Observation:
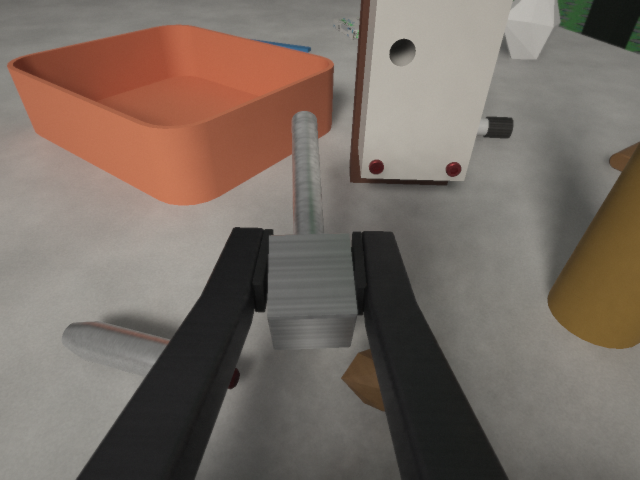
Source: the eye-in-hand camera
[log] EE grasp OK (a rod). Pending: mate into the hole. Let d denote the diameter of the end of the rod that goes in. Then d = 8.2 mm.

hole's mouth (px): (402, 52)
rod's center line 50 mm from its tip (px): (309, 251)
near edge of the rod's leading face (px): (302, 111)
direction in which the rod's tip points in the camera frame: [-0.05, -0.83, 0.56]
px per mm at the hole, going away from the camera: 3.2
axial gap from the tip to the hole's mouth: 16 mm
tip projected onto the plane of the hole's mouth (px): (306, 102)
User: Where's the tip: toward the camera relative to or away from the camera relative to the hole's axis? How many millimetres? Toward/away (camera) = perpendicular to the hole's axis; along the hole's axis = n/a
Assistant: away, 12 mm
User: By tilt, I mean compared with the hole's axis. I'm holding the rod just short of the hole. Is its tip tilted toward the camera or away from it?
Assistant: Toward the camera.
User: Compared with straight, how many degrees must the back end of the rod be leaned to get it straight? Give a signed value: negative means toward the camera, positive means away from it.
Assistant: -17°
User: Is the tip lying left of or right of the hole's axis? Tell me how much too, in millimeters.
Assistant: left, 34 mm
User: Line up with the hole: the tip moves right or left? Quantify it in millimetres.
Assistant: right, 34 mm
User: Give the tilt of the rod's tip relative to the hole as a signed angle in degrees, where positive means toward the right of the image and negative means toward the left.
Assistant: -2°
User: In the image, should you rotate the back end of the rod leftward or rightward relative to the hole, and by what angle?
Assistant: Leftward, 2°
